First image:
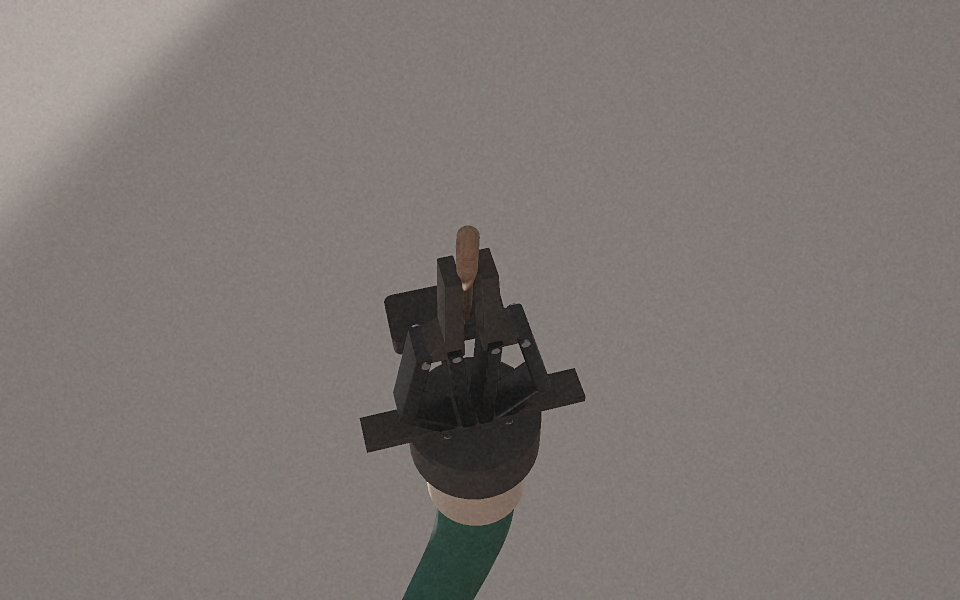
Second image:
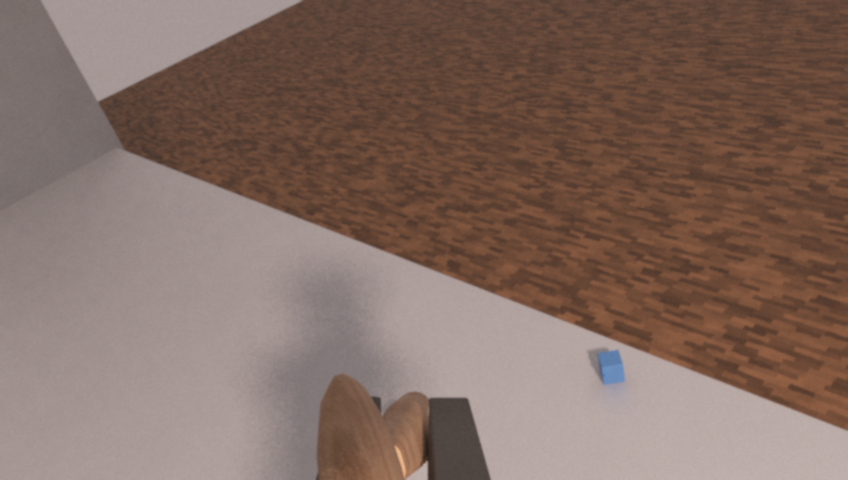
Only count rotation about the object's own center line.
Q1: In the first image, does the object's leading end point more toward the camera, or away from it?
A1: Toward

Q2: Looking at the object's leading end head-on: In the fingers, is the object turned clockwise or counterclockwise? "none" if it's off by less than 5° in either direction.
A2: Clockwise

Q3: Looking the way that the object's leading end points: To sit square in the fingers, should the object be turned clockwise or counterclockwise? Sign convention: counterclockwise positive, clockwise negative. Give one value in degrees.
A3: -17.5

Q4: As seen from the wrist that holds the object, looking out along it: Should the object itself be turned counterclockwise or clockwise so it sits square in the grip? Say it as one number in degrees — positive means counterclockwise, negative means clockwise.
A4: -17.5

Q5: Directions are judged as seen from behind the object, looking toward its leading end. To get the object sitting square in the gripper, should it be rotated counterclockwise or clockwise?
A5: Clockwise
